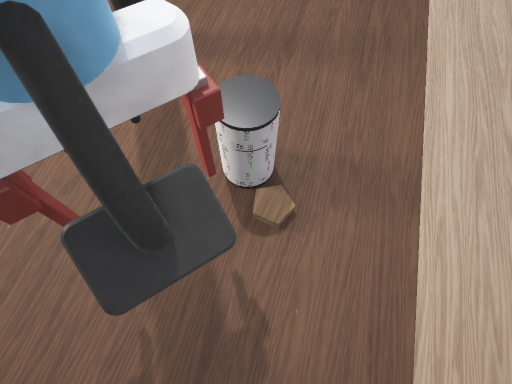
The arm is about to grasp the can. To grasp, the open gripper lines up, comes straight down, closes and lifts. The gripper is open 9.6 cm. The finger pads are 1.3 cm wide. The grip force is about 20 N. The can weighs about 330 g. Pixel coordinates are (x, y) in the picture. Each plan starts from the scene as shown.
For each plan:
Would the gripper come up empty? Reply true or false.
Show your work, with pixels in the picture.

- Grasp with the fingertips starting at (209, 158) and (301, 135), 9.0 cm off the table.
Way in: clear.
The fingers overlap it by 3.2 cm from their tips.
They meet a corner or a slope.
That's too steep for friction to hold.
Answer: true

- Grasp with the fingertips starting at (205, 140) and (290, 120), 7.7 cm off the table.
Way in: clear.
The fingers overlap it by 4.5 cm from their tips.
Width at the pads: 6.6 cm
Once gripped, the pads press on it head-on.
Weight: about 330 g
Center of mass: (247, 138), 0.1 cm horizontally from the middle of where it's gripped
The pads can hold that.
Answer: false

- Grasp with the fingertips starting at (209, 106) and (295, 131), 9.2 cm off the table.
Way in: clear.
The fingers overlap it by 3.0 cm from their tips.
Width at the pads: 6.6 cm
Once gripped, the pads press on it head-on.
Weight: about 330 g
Center of mass: (247, 138), 0.4 cm horizontally from the middle of where it's gripped
The pads can hold that.
Answer: false

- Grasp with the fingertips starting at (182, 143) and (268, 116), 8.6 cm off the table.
Way in: a finger hits the can at (273, 86).
Answer: true

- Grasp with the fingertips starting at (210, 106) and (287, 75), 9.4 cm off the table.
Way in: clear.
The fingers overlap it by 2.8 cm from their tips.
They meet a corner or a slope.
That's too steep for friction to hold.
Answer: true

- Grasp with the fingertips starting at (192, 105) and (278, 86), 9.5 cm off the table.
Way in: clear.
The fingers overlap it by 2.7 cm from their tips.
They meet a corner or a slope.
That's too steep for friction to hold.
Answer: true
